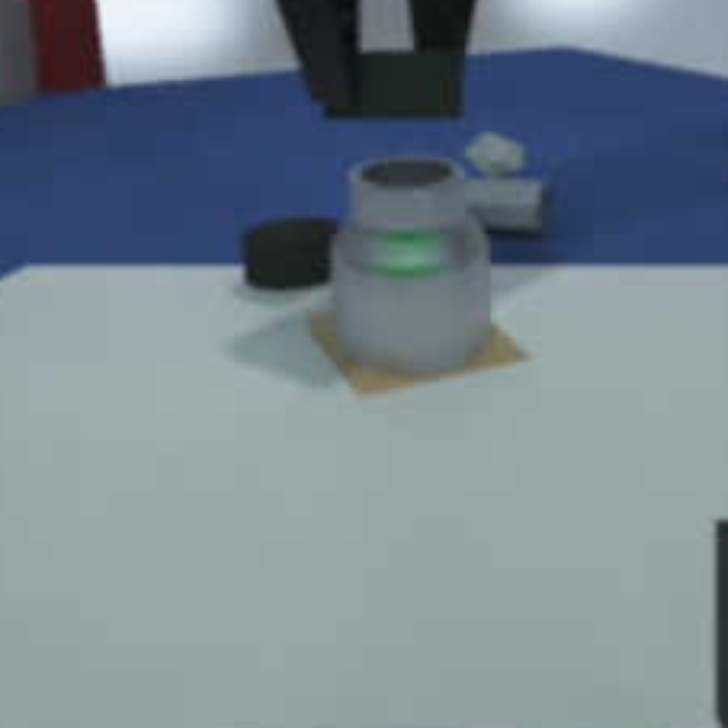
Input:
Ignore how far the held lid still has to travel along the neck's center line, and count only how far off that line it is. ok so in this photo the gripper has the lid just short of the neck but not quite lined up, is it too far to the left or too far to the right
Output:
too far to the left

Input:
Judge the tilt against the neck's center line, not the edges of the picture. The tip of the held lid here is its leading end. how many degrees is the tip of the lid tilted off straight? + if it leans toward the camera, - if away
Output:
+12°

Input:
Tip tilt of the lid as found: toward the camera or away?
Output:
As found, the tip is tilted 12° toward the camera.
